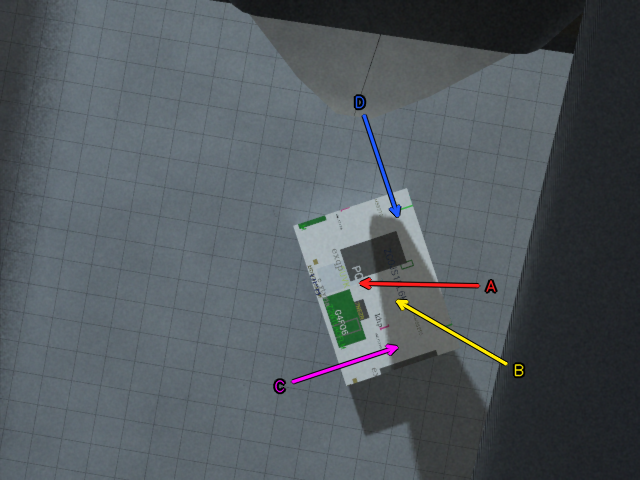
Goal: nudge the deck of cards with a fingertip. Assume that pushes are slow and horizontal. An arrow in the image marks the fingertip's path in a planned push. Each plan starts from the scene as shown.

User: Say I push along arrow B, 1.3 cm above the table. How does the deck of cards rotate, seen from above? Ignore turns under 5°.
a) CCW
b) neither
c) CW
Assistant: c

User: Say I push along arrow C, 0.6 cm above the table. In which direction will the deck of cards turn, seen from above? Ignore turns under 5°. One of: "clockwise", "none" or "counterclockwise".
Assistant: counterclockwise
